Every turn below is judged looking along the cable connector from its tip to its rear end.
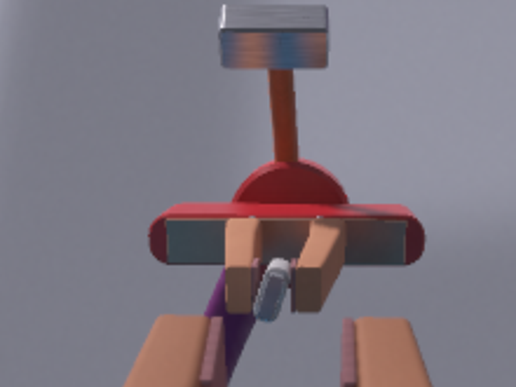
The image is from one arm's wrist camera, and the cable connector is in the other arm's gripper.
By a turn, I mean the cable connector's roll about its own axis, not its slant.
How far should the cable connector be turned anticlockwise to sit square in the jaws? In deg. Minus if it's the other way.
18.0
